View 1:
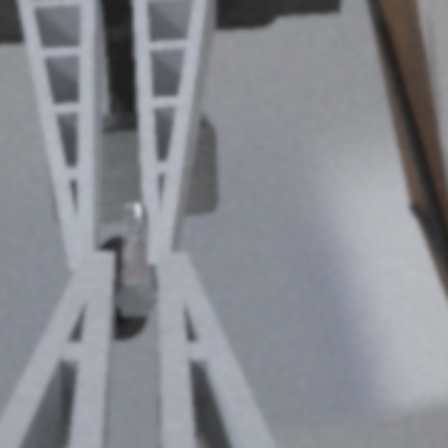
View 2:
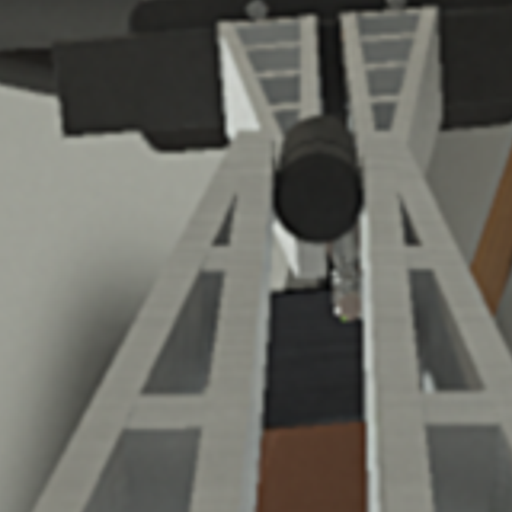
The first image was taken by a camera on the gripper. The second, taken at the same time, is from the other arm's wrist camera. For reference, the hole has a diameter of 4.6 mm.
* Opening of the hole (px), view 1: [119, 316]
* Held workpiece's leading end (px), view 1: [135, 212]
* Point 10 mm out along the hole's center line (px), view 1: [118, 347]
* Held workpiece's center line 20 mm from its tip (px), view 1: [135, 280]
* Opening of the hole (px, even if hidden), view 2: [319, 154]
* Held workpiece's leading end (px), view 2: [350, 306]
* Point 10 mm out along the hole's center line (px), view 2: [319, 138]
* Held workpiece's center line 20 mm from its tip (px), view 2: [346, 246]
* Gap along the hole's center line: 1 mm
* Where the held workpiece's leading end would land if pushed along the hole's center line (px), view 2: [350, 309]
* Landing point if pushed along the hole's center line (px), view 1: [135, 209]
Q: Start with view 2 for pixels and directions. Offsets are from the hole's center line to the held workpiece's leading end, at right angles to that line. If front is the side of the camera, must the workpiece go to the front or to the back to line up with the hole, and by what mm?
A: To the front, 21 mm.
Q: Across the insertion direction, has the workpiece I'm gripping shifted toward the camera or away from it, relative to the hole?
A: It has shifted away from the camera.
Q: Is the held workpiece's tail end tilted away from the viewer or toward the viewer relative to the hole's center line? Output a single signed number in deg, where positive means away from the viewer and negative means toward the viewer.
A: -6
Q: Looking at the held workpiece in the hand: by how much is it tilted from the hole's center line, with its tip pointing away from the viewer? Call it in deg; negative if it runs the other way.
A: +6
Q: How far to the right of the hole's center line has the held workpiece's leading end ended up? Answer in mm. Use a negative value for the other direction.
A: +3
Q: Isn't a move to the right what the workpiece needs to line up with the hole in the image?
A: No
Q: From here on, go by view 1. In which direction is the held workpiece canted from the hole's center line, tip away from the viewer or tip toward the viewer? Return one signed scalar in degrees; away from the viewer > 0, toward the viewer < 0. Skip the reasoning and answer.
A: -6
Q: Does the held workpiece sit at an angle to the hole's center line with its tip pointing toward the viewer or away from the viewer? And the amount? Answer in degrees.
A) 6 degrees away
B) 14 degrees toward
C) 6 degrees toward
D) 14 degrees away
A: C
